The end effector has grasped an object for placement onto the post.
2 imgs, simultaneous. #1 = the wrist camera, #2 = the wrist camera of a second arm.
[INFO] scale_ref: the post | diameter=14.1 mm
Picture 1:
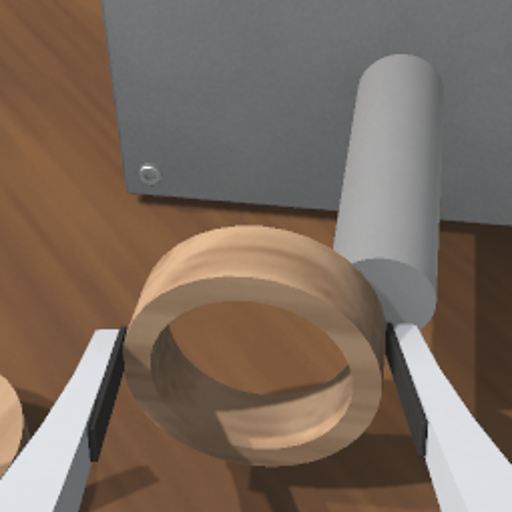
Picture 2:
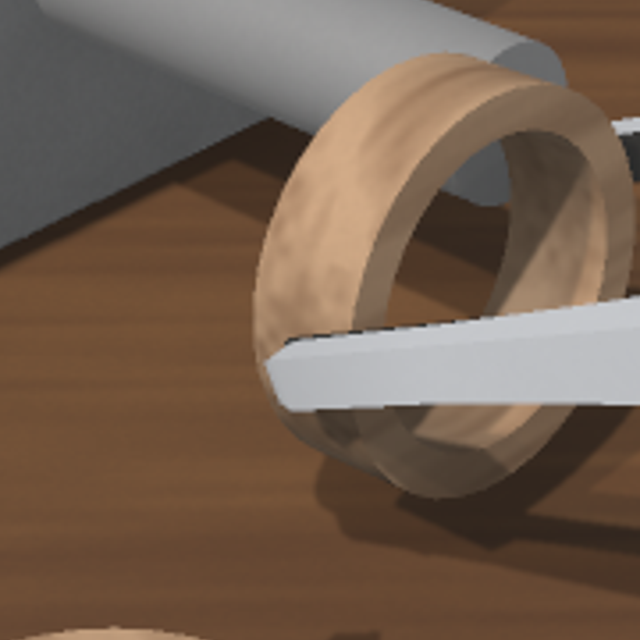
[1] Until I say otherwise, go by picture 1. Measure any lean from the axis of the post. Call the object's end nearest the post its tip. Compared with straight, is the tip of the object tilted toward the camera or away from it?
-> The tip is tilted 2° away from the camera.

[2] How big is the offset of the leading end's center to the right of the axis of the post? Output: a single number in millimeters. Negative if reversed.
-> -15

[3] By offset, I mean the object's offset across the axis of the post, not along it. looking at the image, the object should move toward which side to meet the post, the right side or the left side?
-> the right side

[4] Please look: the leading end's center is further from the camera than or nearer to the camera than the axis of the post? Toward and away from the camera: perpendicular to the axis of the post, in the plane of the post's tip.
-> Further
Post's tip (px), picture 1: (380, 301)
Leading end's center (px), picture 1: (262, 326)
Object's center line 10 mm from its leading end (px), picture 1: (250, 379)
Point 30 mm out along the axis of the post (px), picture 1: (362, 489)
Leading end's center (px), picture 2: (402, 253)
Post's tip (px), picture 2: (511, 124)
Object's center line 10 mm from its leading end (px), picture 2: (498, 291)
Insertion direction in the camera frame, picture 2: [-0.79, -0.24, 0.56]
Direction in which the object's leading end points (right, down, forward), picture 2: [-0.79, -0.20, 0.58]
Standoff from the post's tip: 2 mm
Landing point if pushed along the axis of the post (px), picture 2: (384, 245)
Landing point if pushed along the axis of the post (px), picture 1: (264, 316)
